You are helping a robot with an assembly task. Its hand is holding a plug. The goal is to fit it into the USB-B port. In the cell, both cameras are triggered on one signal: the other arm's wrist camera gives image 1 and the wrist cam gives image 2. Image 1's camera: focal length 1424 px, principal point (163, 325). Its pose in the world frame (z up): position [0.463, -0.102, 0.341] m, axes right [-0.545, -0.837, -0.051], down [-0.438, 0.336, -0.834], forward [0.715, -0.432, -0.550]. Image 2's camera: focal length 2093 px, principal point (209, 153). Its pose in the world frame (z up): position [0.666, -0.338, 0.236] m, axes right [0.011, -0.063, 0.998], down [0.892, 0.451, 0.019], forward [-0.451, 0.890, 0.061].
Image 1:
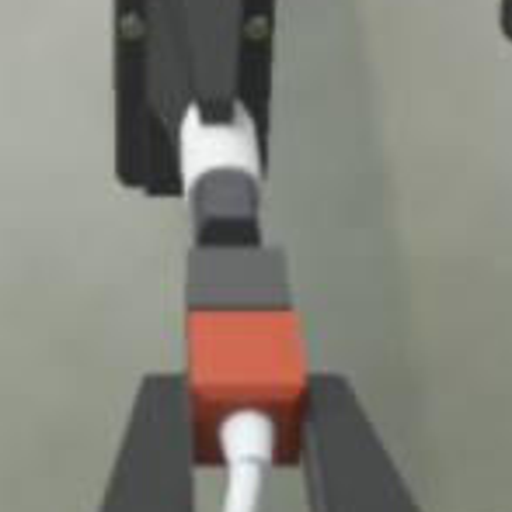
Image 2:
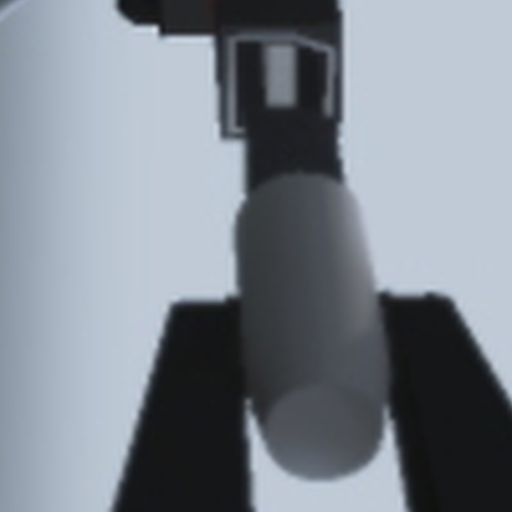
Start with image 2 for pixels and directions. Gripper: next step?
It's lined up and straight, so guide it straight in.
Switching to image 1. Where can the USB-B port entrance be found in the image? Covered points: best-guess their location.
(233, 285)
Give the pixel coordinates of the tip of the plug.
(228, 241)
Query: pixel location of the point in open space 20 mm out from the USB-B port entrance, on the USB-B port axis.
(225, 206)
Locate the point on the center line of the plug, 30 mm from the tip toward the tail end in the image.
(218, 138)
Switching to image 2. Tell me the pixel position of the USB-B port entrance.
(281, 83)
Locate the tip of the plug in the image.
(289, 146)
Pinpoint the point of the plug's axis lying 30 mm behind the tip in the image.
(316, 368)
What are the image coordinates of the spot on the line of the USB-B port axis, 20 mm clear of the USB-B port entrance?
(296, 208)
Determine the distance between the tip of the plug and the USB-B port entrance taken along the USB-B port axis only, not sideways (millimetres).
11 mm
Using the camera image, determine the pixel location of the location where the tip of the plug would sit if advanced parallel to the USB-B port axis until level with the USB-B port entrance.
(281, 83)
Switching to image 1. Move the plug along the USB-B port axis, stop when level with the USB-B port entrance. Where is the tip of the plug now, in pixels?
(232, 285)
